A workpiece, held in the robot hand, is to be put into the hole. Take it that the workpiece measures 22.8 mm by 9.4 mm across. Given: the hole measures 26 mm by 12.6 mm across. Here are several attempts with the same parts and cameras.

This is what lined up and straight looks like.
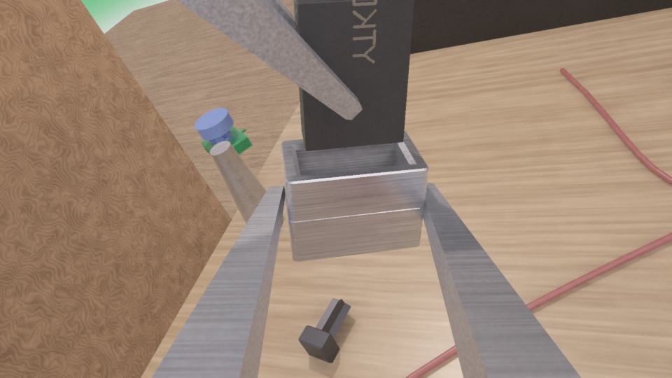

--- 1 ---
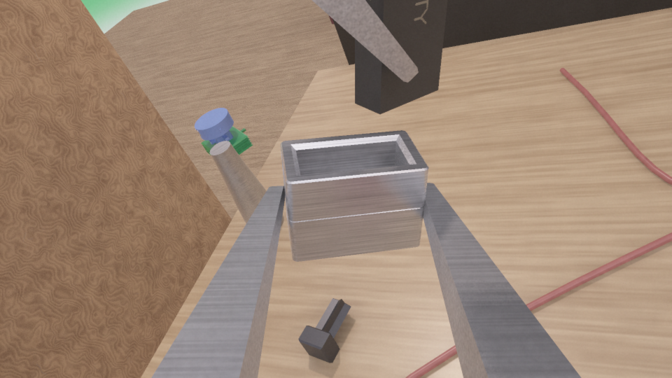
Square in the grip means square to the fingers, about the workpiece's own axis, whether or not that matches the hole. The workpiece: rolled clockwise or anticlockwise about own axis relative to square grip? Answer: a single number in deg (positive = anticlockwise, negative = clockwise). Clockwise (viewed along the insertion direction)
31.3
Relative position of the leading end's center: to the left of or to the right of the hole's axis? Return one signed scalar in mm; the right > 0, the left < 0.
11
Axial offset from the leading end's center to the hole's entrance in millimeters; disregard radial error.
6 mm

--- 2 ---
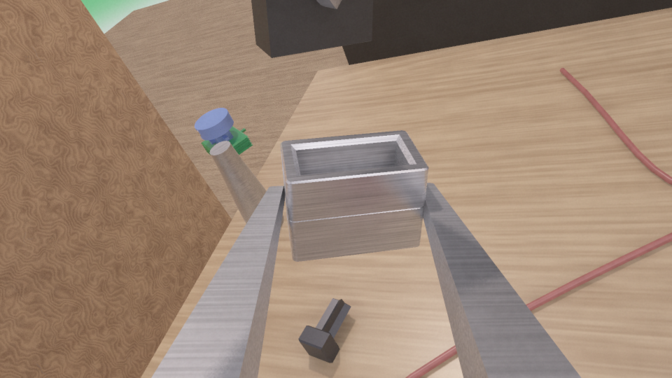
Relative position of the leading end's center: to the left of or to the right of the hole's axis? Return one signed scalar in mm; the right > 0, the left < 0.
-8
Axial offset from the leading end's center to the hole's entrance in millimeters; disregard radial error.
27 mm

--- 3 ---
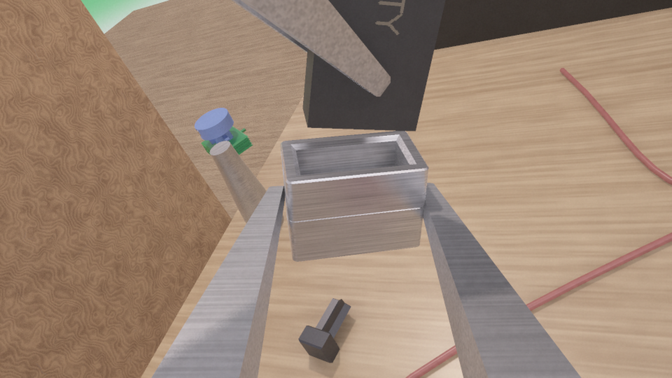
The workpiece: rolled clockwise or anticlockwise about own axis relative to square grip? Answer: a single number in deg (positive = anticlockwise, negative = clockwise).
-20.3
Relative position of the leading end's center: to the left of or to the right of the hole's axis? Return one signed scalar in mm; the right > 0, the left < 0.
1
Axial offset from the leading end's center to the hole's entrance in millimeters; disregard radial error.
13 mm

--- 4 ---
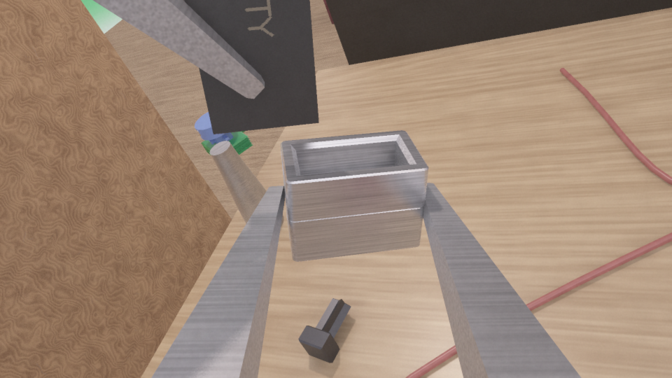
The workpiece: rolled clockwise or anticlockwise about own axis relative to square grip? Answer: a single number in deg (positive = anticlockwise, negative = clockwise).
0.0
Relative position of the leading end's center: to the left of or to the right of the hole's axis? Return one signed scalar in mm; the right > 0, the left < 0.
-19
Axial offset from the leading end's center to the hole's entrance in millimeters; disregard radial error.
11 mm

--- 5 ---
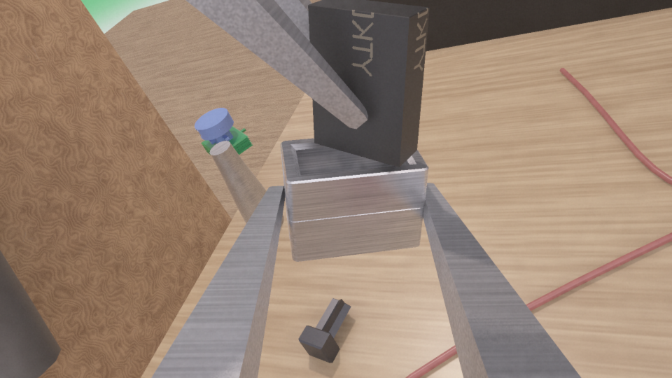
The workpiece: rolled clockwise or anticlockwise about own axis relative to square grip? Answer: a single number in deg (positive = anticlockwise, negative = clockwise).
-26.0
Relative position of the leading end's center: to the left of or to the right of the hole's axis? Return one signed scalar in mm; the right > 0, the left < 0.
3
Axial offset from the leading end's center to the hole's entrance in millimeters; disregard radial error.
2 mm

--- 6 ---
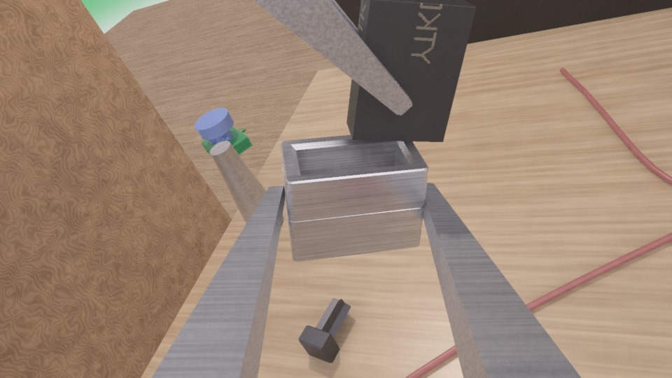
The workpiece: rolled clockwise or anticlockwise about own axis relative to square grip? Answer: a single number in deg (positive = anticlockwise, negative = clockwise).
0.0
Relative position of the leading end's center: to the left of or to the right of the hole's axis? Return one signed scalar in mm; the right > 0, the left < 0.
10
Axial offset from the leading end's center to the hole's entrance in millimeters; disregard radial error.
2 mm
